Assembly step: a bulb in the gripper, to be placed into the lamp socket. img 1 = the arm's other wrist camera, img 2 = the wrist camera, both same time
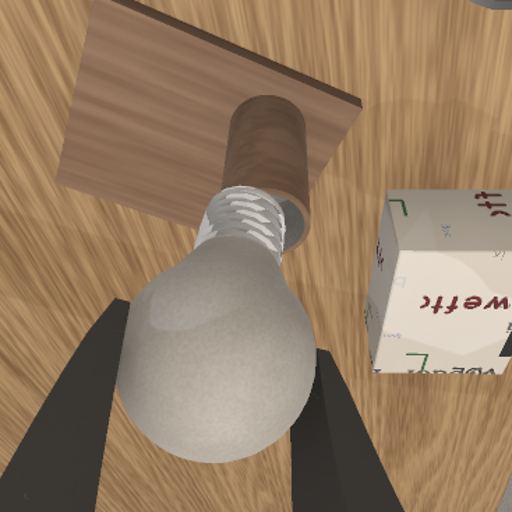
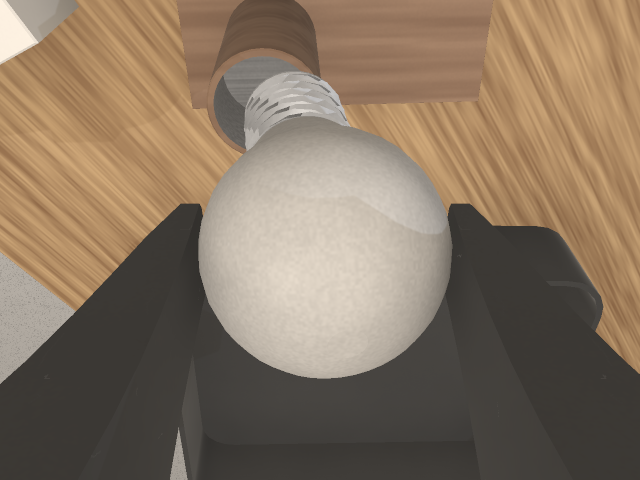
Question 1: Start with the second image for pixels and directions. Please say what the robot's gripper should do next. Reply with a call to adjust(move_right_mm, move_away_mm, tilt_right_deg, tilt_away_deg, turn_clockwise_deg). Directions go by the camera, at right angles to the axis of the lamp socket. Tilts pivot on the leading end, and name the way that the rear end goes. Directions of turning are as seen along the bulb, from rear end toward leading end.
adjust(-7.1, -1.2, -6, -3, 0)
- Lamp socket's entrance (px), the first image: (263, 225)
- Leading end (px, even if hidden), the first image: (245, 218)
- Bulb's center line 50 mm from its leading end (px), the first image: (220, 338)
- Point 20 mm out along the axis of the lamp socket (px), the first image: (261, 271)
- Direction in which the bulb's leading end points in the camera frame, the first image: [0.10, -0.62, 0.78]
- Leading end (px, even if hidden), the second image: (292, 115)
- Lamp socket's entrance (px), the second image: (265, 107)
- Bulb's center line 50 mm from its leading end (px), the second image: (321, 234)
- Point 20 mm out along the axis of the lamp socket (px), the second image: (262, 141)
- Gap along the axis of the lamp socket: 0.0016 m
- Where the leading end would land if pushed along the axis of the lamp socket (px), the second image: (292, 113)
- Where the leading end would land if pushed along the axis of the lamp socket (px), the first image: (245, 214)
